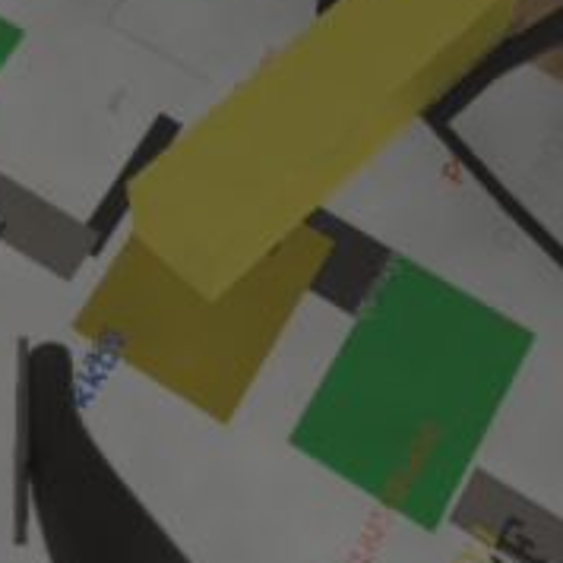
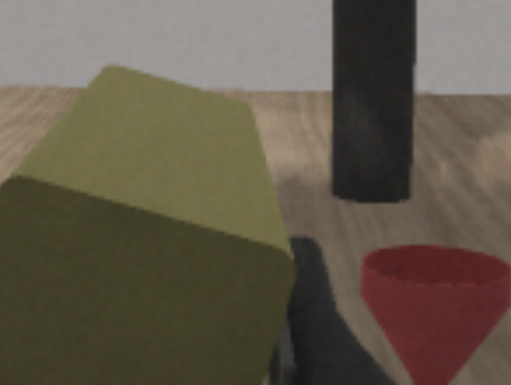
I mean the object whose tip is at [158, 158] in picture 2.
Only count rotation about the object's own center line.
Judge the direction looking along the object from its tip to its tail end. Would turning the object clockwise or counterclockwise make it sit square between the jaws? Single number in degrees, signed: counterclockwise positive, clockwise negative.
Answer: -15
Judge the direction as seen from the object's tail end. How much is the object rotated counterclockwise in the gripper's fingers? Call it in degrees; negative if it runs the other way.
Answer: -15
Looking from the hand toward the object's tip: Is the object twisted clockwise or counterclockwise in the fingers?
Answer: Clockwise
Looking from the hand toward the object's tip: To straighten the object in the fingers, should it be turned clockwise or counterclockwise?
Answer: Counterclockwise
